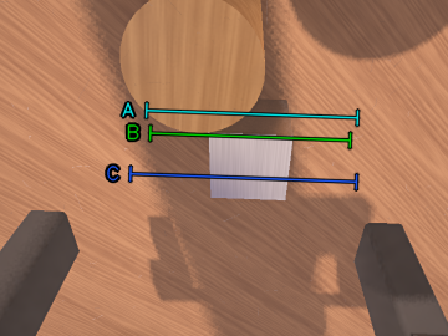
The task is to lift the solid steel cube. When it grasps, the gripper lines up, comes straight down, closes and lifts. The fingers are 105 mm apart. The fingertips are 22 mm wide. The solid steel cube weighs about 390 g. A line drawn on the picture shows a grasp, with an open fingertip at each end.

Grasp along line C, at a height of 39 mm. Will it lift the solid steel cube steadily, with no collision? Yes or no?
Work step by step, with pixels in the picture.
Open fingertips: [130, 173] and [356, 181]
Way in: clear.
Between the pads: nothing. They close 3 mm short of it.
Answer: No
